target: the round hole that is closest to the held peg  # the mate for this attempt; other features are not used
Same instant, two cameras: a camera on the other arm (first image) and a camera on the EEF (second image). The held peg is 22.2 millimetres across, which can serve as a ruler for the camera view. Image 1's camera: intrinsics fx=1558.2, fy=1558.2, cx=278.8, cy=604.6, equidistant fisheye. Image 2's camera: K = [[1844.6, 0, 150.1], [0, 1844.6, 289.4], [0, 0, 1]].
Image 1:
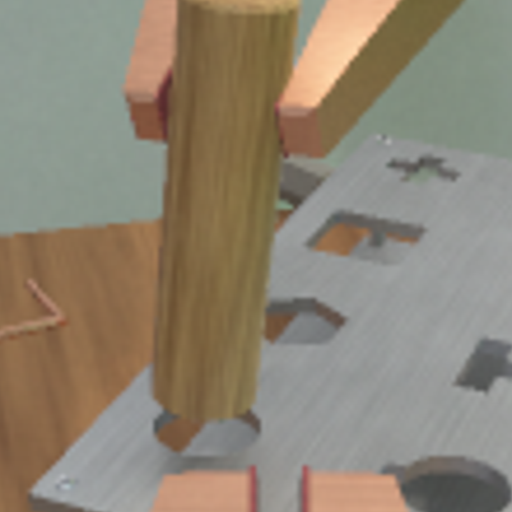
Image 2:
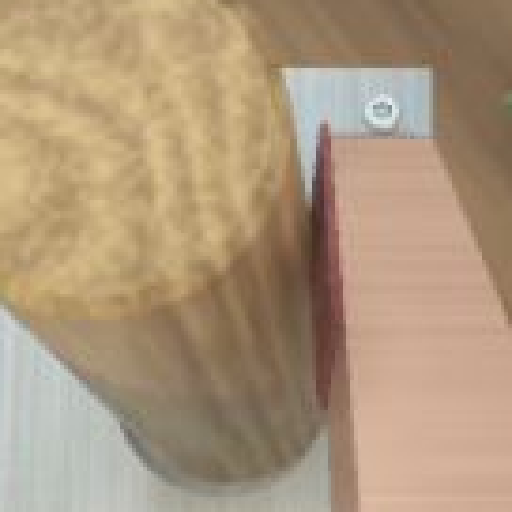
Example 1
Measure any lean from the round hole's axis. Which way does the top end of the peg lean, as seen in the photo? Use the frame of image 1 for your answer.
Right

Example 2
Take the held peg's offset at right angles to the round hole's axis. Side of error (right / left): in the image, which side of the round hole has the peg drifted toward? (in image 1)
Left

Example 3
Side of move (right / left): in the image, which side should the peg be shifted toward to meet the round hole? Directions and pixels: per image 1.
Right

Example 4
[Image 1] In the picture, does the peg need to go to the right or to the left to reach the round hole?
It needs to go to the right.
